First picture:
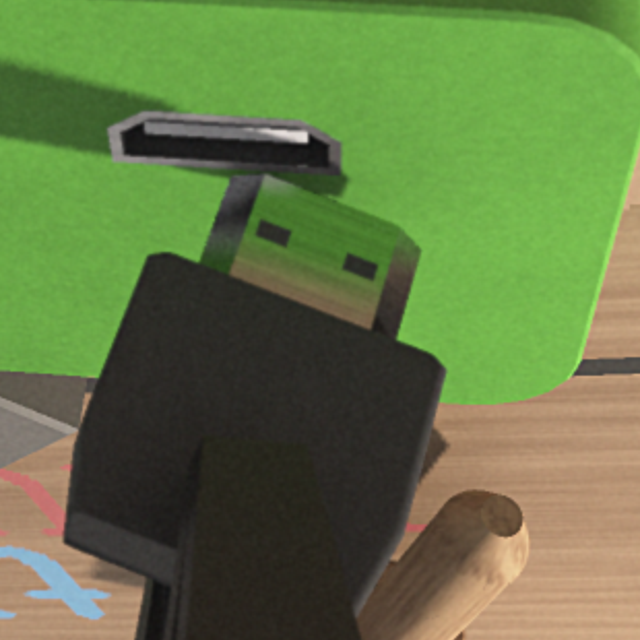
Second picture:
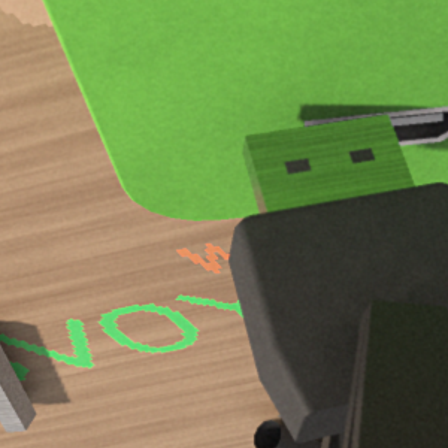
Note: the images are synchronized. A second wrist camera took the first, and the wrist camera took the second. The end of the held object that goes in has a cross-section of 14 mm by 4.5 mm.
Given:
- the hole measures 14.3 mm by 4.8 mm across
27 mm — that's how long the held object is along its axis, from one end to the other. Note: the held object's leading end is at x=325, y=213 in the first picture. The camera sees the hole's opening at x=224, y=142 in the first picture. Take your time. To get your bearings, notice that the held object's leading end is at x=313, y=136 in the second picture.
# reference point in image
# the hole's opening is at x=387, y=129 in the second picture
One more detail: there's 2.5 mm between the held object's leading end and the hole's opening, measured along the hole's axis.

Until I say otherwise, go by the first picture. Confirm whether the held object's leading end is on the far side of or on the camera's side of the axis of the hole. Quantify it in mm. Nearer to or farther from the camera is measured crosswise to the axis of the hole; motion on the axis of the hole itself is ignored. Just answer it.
3.8 mm to the far side
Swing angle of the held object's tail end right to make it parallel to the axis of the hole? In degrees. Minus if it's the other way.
+12.0
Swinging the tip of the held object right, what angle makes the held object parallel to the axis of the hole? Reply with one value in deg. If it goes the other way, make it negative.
-12.0
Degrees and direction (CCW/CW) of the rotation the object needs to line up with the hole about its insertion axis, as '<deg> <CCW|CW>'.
13.8 CCW
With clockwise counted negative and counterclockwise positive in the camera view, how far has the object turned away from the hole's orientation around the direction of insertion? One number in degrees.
-13.8°
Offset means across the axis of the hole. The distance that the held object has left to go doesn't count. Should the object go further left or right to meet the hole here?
left
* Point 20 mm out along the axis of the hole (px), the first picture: x=192, y=413
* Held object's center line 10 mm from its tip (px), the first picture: x=284, y=337
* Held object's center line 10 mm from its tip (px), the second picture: x=343, y=227
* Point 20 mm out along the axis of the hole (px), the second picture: x=409, y=320
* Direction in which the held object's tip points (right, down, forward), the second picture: [-0.30, -0.76, 0.57]
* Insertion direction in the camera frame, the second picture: [-0.10, -0.79, 0.60]
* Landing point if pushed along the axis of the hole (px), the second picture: x=312, y=114
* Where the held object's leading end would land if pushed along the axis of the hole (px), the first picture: x=328, y=182
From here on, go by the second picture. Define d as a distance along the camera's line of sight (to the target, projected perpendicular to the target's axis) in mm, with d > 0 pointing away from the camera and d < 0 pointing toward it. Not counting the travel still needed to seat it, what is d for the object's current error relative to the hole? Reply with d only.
-4.2
